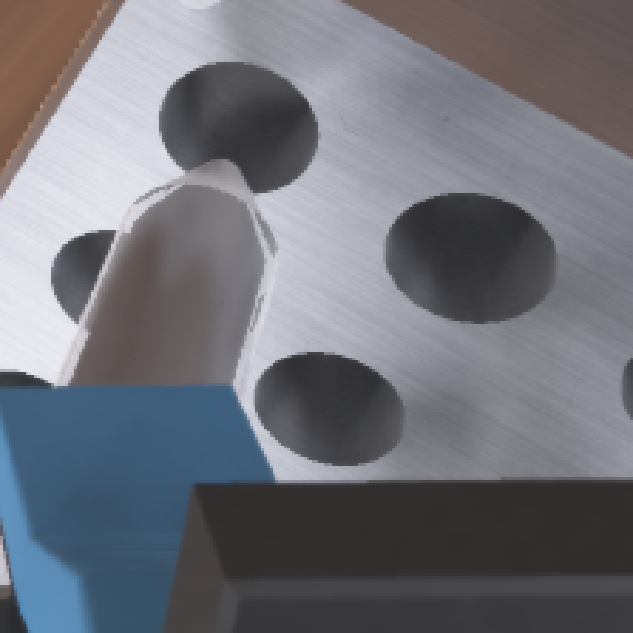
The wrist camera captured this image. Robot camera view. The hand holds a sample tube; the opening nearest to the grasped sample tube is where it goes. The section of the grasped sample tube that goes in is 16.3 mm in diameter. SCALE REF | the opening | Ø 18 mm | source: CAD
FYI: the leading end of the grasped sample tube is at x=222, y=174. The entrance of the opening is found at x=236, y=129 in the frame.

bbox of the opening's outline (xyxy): [158, 62, 318, 194]
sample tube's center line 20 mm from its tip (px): x=186, y=279
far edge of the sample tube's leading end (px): x=217, y=188
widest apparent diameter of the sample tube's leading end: 38 px
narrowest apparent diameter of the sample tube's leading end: 30 px
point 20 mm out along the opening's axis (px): x=204, y=225
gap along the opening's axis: 10.5 mm
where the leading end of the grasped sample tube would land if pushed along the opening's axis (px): x=238, y=125
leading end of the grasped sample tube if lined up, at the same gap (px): x=220, y=178
